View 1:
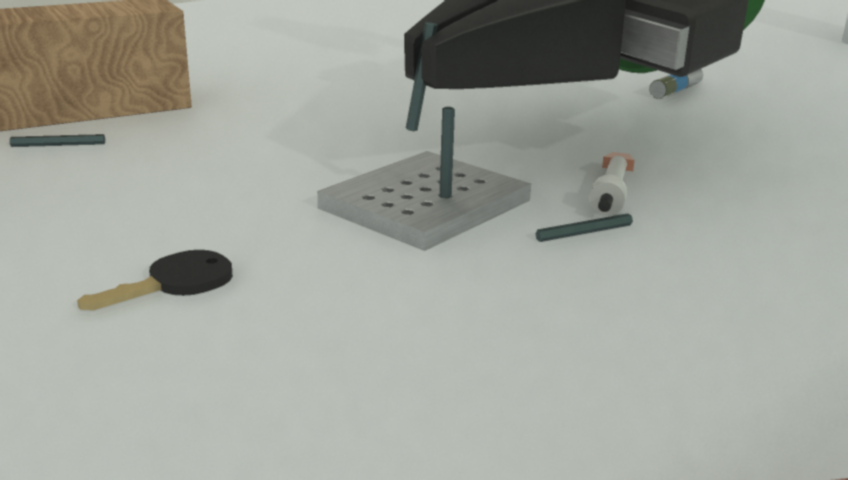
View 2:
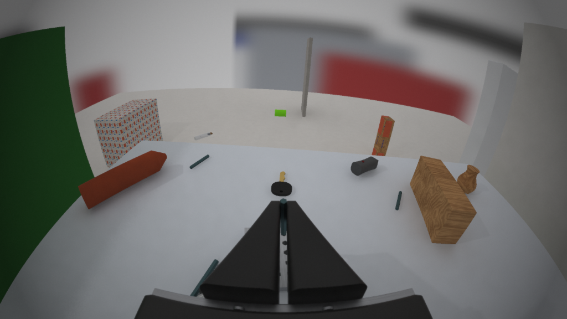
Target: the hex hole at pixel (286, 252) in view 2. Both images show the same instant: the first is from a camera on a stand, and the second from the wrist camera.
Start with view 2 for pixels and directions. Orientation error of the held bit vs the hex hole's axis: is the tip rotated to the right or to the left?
right

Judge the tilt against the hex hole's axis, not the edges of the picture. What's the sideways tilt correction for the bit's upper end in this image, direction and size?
Right, 3°

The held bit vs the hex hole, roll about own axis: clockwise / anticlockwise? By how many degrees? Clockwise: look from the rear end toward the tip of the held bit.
Can't tell exactly from this view: somewhere between 19° clockwise and 11° anticlockwise. I'd look again from closer, or from another side.
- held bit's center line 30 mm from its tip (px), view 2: (283, 209)

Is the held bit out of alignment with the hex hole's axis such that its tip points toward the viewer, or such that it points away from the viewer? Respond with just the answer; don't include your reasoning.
away

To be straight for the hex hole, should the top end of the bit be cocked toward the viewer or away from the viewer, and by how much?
Away from the viewer, 10°
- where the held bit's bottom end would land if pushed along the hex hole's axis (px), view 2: (281, 250)
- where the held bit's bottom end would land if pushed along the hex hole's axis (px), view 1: (410, 186)
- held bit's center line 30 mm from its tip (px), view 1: (426, 50)
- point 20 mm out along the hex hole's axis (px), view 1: (407, 133)
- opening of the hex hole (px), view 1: (406, 182)

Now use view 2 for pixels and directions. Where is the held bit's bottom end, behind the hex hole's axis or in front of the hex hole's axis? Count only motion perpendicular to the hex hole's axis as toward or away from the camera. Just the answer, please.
behind
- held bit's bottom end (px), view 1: (411, 129)
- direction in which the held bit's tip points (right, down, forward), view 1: [-0.19, 0.91, 0.36]
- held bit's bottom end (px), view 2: (283, 233)
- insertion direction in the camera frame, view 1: [-0.02, 0.90, 0.43]

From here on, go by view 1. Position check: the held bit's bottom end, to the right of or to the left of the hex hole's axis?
right

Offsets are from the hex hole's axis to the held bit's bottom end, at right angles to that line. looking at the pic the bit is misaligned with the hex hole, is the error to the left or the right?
to the right

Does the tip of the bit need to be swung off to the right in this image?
Yes.
